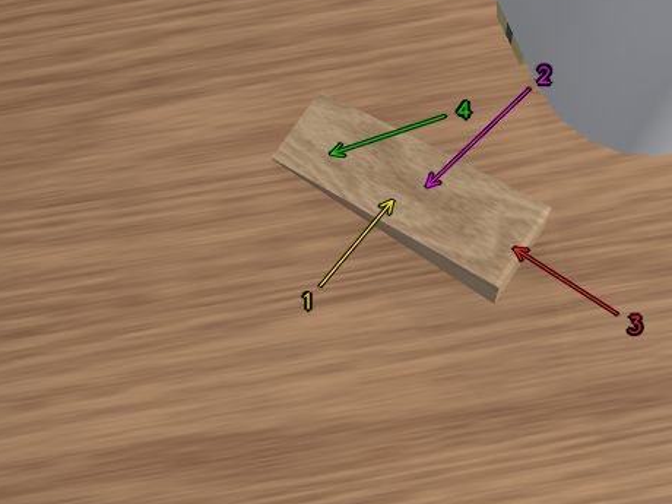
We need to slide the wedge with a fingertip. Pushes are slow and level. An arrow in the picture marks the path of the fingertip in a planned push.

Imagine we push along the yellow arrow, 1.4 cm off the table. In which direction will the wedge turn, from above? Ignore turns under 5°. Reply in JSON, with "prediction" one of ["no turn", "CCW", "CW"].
{"prediction": "CW"}
